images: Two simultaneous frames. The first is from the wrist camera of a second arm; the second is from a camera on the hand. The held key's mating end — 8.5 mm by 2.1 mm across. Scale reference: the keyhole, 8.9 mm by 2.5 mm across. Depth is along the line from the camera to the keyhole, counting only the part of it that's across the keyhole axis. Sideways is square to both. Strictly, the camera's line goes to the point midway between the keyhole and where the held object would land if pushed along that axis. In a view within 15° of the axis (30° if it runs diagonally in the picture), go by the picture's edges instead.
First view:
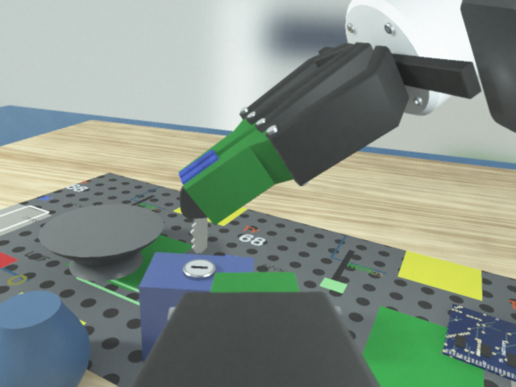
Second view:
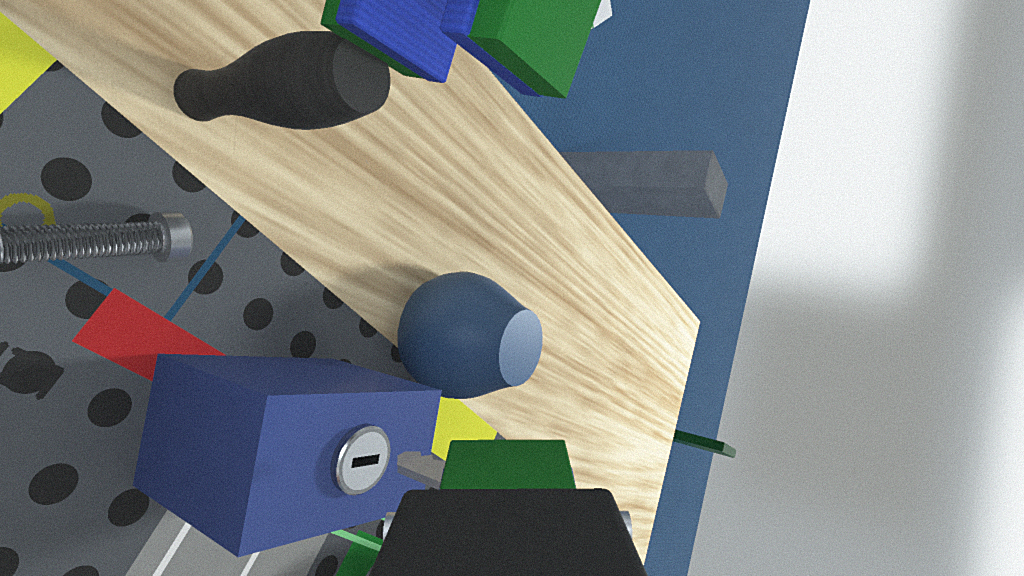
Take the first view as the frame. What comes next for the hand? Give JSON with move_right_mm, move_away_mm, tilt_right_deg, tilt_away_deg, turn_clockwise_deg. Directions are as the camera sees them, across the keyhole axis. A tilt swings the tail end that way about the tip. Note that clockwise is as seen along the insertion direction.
{"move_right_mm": 0.5, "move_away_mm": 4.1, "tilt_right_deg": 0, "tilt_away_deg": 0, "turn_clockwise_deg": 17}
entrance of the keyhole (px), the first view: [199, 267]
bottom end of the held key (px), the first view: [198, 252]
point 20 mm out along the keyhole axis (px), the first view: [199, 234]
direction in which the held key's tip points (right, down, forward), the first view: [-0.06, 0.93, 0.37]
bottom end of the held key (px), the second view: [401, 457]
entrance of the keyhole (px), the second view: [365, 460]
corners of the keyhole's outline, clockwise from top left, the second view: [352, 457], [379, 453], [378, 463], [350, 468]
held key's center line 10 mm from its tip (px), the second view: [432, 469]
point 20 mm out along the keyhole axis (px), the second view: [424, 485]
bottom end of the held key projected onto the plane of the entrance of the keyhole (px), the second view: [368, 444]
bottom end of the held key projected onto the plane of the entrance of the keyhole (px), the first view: [198, 271]
